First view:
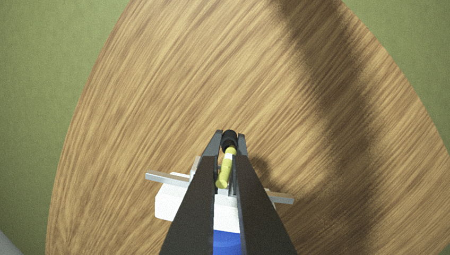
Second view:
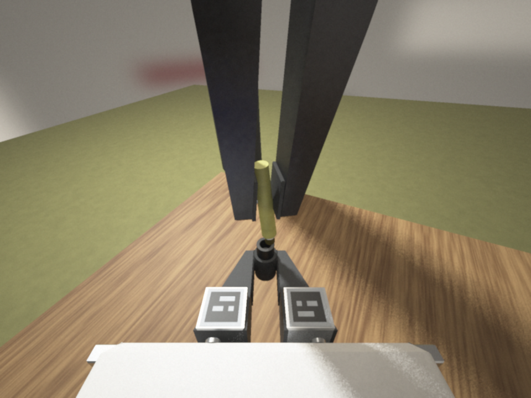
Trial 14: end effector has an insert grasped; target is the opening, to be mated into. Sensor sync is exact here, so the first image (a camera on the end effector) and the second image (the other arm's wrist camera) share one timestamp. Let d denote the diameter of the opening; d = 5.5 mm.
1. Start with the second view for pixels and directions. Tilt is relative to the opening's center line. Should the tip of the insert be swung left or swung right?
It should be swung left.
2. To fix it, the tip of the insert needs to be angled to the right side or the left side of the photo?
It needs to be angled to the left side.
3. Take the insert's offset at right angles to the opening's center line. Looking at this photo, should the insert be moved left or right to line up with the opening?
It should be moved left.
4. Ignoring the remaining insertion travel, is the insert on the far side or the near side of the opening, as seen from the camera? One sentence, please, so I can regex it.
It is on the far side.
